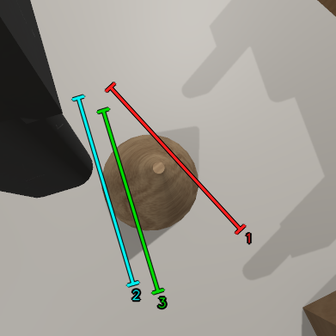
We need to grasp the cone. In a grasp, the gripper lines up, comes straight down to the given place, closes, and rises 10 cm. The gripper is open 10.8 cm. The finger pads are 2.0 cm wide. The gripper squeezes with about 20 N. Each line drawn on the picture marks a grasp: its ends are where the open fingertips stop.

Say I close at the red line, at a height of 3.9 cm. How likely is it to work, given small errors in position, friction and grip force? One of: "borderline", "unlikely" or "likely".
unlikely
